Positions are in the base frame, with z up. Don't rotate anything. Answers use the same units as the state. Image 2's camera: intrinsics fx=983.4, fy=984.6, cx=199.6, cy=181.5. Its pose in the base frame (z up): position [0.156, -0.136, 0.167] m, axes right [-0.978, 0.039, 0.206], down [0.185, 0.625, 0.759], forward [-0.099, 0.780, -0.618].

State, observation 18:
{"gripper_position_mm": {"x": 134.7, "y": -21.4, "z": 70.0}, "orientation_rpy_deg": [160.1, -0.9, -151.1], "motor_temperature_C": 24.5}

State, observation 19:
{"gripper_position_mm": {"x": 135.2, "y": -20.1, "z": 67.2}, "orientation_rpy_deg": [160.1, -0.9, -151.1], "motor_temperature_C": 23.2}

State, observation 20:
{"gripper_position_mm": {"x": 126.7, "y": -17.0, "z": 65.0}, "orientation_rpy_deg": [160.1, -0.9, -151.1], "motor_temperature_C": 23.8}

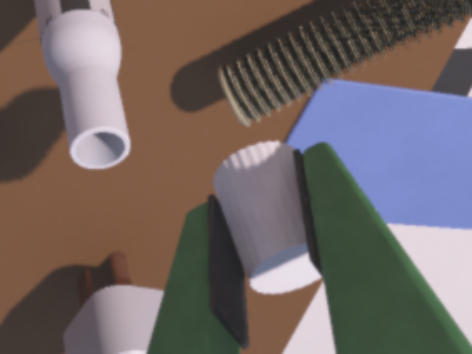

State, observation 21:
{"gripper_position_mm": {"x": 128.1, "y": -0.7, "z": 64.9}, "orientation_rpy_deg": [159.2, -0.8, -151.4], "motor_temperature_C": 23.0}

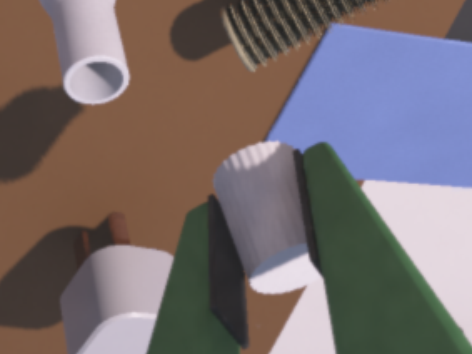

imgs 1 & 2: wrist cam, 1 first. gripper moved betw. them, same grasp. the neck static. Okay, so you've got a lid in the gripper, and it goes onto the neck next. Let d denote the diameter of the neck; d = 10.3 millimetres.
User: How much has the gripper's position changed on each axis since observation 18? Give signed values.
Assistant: {"x": -6.6, "y": 20.7, "z": -5.1}
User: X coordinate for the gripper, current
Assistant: 128.1 mm
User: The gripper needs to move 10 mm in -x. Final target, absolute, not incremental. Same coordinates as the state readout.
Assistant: {"x": 118.1, "y": -0.7, "z": 64.9}
